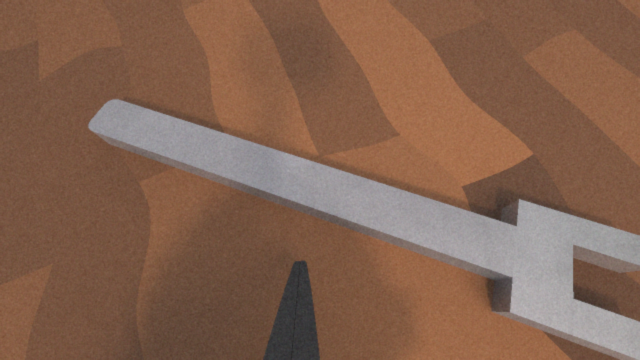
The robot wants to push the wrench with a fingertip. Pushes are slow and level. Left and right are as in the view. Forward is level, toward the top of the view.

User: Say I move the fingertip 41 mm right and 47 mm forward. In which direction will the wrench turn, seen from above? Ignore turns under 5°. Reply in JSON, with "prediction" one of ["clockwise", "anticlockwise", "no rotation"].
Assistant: {"prediction": "no rotation"}

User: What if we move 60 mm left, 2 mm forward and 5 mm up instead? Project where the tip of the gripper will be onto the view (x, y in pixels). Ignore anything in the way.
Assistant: (150, 256)

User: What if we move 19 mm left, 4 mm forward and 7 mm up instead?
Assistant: (252, 251)

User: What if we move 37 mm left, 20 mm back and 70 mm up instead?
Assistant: (23, 334)
